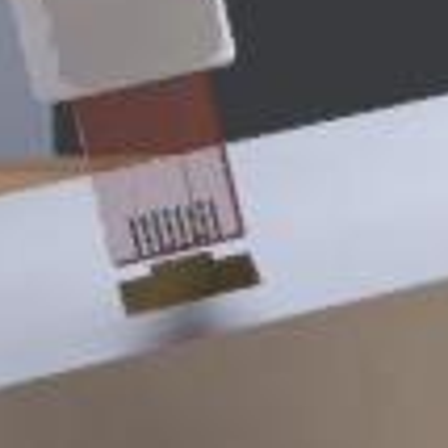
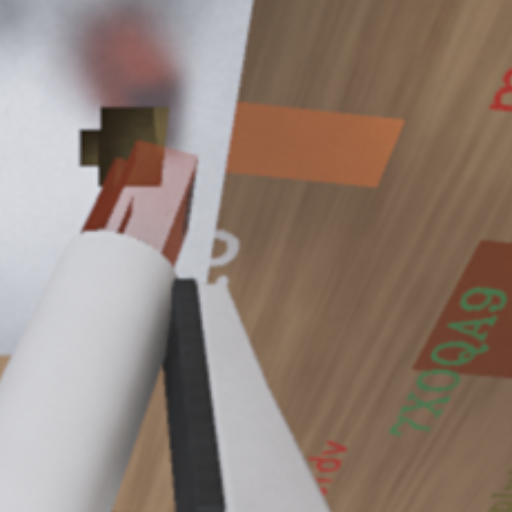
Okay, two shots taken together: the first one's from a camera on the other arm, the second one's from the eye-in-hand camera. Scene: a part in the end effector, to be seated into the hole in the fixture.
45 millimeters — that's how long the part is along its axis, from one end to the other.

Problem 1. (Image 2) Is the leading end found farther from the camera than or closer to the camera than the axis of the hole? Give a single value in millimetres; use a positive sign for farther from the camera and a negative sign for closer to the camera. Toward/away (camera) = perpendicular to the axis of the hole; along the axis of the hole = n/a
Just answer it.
0.9
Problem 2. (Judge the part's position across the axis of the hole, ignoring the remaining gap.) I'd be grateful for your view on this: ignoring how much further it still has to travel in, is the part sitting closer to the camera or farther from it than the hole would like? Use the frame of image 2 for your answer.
farther
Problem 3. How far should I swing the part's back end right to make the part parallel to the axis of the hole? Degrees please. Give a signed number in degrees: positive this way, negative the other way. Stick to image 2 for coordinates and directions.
20
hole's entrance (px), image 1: (189, 283)
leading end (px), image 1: (178, 250)
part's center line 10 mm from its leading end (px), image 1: (151, 139)
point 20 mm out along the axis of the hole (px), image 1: (146, 80)
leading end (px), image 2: (164, 184)
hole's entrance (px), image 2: (132, 148)
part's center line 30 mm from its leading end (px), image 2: (66, 421)
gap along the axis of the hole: 5.1 mm
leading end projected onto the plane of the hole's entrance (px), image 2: (160, 152)
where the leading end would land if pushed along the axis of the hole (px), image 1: (189, 300)
